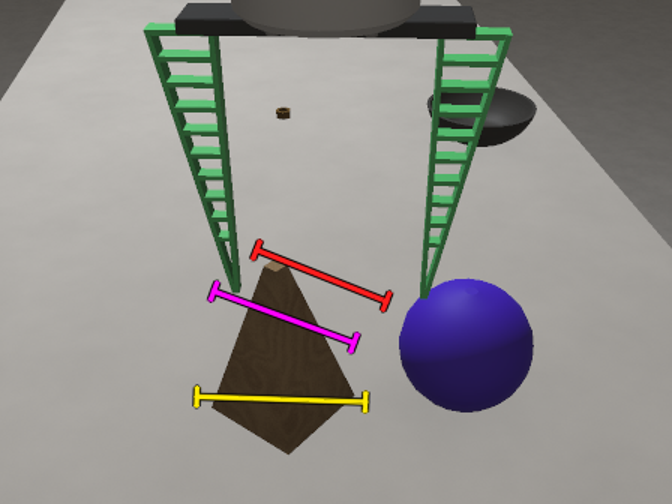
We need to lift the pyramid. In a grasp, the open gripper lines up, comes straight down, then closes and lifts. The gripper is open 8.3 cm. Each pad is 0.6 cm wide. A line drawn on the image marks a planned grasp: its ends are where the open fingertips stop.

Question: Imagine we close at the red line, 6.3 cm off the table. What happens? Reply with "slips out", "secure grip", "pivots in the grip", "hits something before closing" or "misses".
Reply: misses
